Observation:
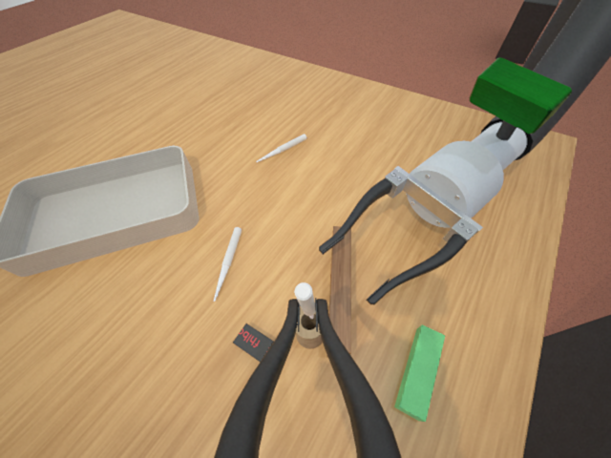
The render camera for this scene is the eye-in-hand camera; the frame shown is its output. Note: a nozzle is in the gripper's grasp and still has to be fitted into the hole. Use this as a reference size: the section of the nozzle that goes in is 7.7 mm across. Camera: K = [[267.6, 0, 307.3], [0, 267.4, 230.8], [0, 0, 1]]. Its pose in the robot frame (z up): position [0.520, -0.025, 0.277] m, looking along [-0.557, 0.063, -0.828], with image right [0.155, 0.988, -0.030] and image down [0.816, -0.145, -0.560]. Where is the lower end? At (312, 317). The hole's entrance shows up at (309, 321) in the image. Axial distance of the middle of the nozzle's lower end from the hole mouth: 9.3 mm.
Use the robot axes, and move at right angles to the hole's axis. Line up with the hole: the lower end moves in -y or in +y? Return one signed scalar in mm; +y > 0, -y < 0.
-3
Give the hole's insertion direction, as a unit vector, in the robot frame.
[0.00, 0.00, -1.00]
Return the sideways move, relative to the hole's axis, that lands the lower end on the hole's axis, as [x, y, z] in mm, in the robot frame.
[-0.5, -2.6, 0.0]
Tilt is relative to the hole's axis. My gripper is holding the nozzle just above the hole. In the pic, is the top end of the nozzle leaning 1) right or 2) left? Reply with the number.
2
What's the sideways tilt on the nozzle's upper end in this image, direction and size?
Left, 3°
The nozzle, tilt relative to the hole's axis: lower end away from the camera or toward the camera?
away
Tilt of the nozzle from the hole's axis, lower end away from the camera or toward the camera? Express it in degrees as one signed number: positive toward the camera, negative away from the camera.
-8
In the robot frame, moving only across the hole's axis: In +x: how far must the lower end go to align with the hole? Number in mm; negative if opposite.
0
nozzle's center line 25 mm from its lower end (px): (310, 312)
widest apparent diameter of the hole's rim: 18 px
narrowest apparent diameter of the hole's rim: 18 px
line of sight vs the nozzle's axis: 9°
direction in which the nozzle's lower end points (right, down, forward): [0.07, 0.44, 0.90]
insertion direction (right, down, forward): [0.03, 0.56, 0.83]
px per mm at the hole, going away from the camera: 1.2
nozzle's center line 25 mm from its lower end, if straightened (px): (311, 308)
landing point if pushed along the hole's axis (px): (312, 321)
